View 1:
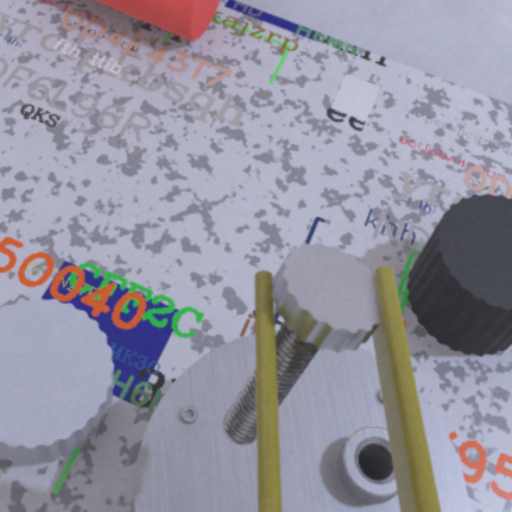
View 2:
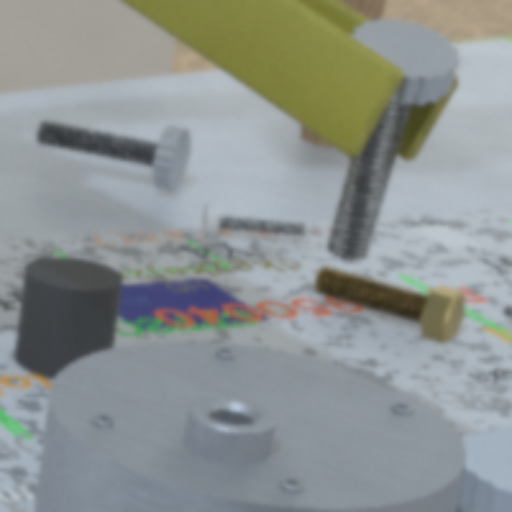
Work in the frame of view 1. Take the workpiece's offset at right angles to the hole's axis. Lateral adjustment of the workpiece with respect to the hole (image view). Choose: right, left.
Right
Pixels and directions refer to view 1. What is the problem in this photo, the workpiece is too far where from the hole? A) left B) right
A
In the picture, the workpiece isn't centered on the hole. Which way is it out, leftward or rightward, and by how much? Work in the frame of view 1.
Leftward, 34.9 mm
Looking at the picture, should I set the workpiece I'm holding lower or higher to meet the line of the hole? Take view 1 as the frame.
higher
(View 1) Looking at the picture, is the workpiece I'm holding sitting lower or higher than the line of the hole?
lower
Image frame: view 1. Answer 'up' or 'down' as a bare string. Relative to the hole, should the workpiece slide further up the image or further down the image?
up
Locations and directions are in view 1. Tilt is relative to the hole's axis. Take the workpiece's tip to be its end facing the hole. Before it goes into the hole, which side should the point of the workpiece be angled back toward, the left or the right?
It should be angled back toward the right.
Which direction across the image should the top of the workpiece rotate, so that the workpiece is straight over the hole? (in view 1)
Left
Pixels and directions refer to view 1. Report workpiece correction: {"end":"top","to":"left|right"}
{"end":"top","to":"left"}
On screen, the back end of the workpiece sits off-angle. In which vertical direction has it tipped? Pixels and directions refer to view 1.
Up
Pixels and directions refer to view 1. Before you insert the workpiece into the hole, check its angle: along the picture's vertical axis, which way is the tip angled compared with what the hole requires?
Down
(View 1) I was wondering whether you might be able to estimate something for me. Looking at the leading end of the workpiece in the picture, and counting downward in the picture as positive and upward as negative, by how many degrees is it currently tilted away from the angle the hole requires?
+13.2°
